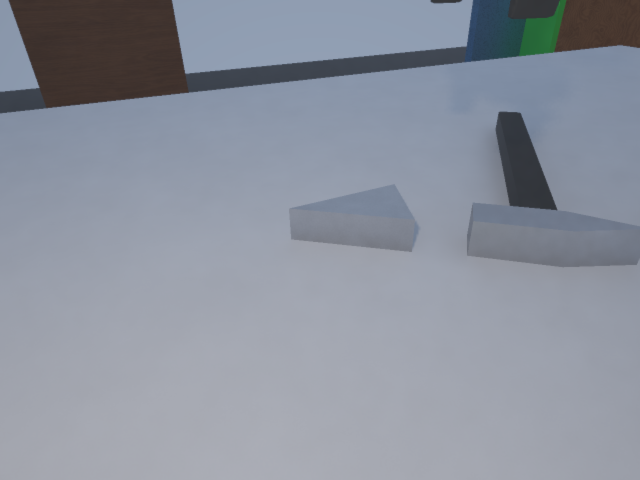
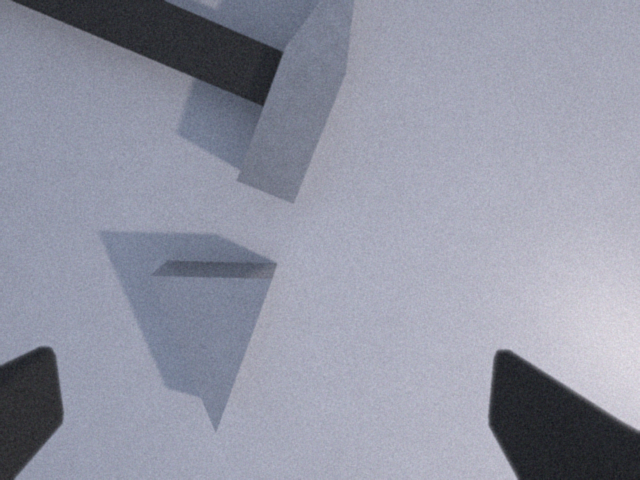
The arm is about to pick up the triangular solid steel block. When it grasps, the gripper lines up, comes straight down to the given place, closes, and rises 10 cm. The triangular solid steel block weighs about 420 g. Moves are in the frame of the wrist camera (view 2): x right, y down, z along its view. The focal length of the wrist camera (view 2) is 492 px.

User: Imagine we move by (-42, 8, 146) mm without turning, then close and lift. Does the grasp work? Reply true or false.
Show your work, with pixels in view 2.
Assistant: Open fingertips: (130, 315) and (304, 316)
Their height above the table: 5 mm
Way in: clear.
The fingers overlap it by 19 mm from their tips.
Width at the pads: 41 mm
Once gripped, the pads press on it about 20° from head-on.
Weight: about 420 g
Center of mass: (218, 321), 0 mm horizontally from the middle of where it's gripped
The pads can hold that.
Answer: true
